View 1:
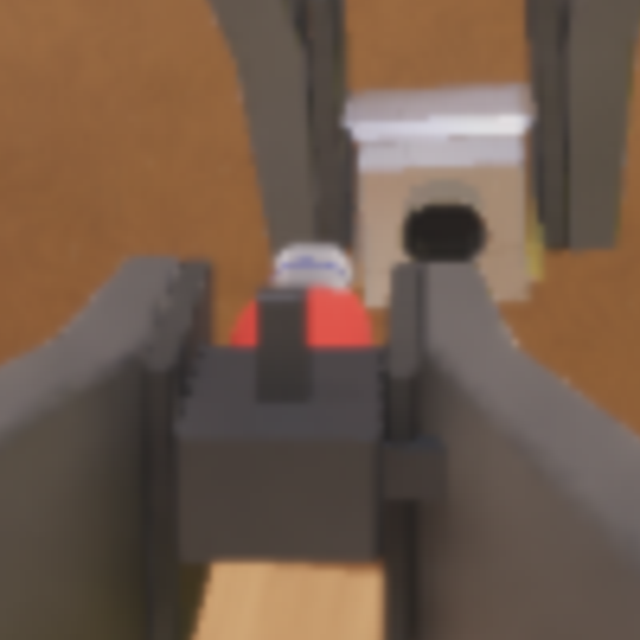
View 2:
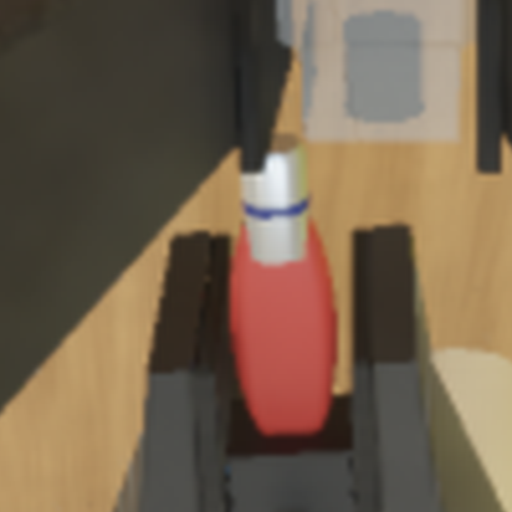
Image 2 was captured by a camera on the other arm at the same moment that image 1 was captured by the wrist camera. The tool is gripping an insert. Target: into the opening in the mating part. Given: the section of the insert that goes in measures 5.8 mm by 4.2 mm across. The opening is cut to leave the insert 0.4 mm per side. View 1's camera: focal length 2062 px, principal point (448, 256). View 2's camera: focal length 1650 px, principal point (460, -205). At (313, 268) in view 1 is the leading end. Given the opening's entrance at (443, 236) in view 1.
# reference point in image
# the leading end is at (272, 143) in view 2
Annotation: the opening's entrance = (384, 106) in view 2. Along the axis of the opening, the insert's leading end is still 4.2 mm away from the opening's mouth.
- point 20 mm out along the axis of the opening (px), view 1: (444, 314)
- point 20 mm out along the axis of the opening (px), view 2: (390, 300)
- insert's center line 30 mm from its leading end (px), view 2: (290, 421)
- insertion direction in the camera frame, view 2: [-0.01, -0.94, -0.33]
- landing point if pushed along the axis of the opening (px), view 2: (270, 101)
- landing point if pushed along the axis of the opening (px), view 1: (316, 253)
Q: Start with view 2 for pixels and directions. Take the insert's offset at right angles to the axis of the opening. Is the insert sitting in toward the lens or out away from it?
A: out
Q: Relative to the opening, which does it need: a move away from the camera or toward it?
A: toward
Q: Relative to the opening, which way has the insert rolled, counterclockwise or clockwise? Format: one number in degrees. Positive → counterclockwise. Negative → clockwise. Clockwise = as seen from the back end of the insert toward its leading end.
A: -4
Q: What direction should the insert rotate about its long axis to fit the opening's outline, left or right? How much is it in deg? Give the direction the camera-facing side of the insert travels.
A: left, 4°
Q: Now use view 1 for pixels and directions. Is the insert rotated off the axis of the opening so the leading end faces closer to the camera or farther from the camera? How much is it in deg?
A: 0°
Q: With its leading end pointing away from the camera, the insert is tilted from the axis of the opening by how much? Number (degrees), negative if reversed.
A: 0
